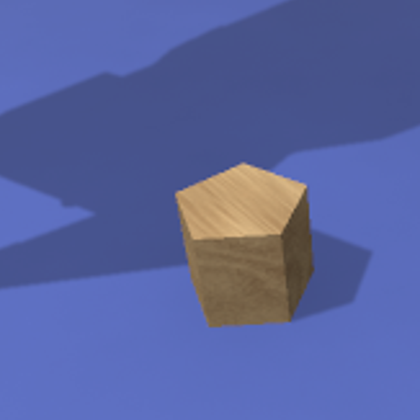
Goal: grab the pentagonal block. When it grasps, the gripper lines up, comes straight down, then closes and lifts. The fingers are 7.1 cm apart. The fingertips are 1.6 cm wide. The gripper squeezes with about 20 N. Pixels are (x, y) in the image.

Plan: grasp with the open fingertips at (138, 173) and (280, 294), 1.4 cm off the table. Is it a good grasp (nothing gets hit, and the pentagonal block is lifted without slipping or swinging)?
Yes.
